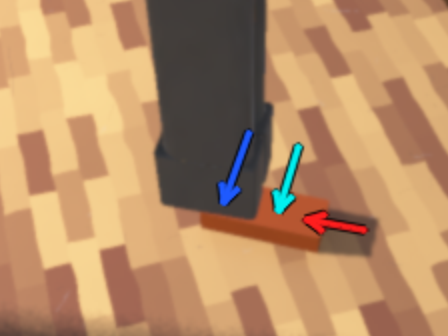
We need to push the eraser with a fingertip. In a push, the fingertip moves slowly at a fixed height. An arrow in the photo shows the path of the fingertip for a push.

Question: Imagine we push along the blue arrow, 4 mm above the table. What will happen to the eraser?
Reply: It slides, and turns counterclockwise by about 30° (seen from above).

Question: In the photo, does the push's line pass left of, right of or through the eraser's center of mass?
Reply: Left of it

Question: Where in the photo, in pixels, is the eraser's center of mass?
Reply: [264, 214]

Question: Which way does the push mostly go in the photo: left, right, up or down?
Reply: down
